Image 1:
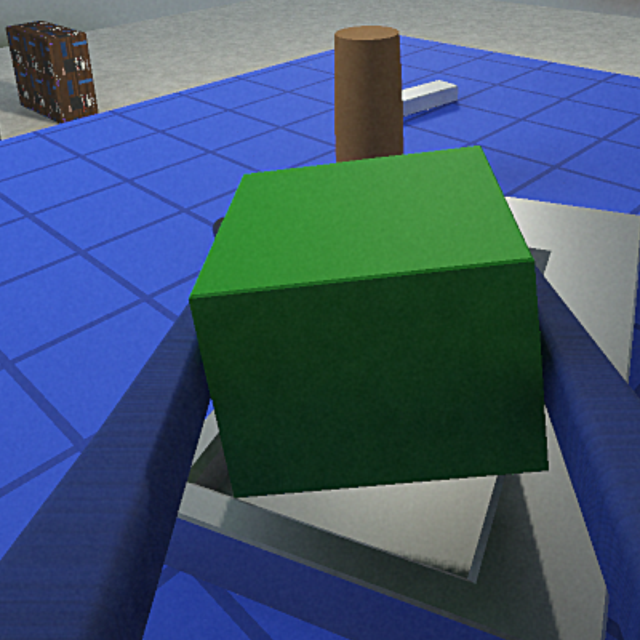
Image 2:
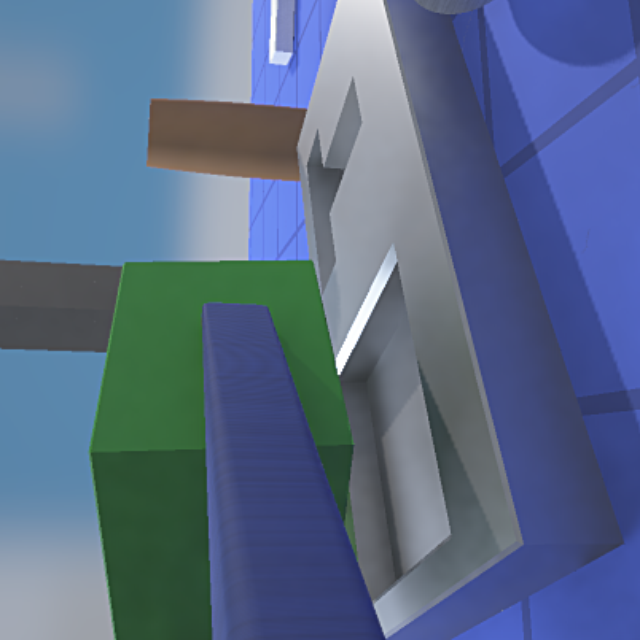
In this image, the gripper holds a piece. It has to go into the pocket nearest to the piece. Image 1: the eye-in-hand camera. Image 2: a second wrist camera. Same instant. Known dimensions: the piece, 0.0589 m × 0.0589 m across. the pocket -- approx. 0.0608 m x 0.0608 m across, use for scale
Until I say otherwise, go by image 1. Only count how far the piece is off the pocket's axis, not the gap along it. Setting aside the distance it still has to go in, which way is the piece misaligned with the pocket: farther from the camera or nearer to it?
Nearer

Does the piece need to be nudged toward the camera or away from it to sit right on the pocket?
Away from it

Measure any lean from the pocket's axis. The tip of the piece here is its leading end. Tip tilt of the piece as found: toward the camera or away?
As found, the tip is tilted 3° toward the camera.

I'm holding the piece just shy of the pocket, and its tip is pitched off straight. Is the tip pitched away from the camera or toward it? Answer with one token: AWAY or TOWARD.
TOWARD

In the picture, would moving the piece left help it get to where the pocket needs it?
Yes

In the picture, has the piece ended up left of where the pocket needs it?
No

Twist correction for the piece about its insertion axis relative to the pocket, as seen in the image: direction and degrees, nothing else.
clockwise 22°

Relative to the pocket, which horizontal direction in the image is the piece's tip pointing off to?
Right

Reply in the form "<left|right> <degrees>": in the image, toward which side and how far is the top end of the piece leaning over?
left 6
